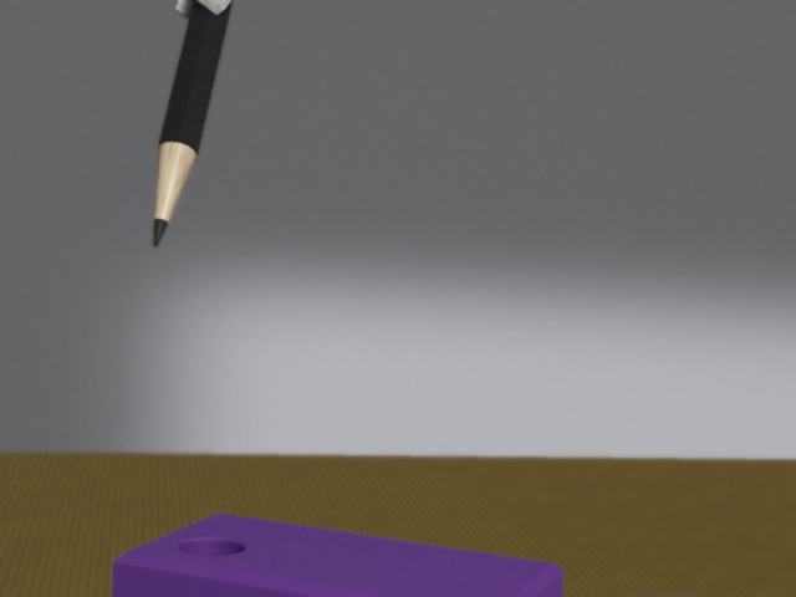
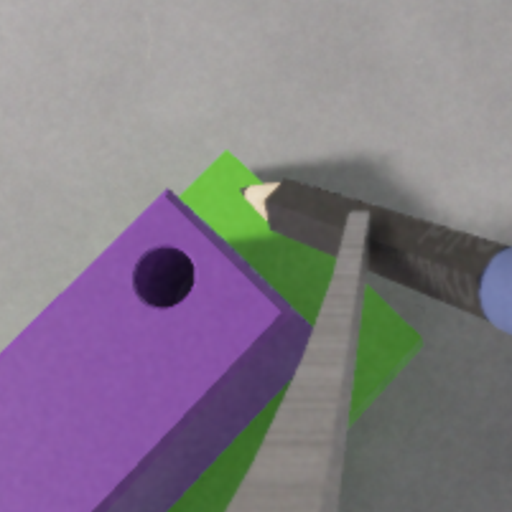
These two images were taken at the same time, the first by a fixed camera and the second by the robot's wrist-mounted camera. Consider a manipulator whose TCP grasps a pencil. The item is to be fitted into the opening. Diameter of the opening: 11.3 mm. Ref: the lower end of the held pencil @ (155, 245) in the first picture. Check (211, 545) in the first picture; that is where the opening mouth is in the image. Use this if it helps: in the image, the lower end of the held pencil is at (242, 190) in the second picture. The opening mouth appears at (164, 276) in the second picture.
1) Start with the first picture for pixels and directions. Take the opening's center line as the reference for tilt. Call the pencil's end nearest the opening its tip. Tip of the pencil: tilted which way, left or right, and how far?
9.5° to the left
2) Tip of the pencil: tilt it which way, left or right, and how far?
9.5° to the right
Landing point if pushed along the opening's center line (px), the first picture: (147, 516)
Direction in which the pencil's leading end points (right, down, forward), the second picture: [-0.47, 0.03, 0.88]
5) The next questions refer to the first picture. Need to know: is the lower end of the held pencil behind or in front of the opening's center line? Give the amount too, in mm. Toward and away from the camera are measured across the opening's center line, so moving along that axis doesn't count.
Behind, 20 mm
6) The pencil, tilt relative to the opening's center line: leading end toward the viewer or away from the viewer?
Toward
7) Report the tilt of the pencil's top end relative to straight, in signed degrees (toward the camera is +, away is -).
-32.0°
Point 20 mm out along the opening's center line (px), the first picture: (215, 432)
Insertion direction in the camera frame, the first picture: [-0.04, 0.99, 0.09]
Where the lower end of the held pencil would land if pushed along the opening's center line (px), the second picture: (282, 239)
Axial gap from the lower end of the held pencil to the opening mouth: 50 mm
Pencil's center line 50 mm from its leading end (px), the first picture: (207, 27)
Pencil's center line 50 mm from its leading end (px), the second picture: (381, 240)
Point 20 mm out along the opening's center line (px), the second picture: (140, 262)
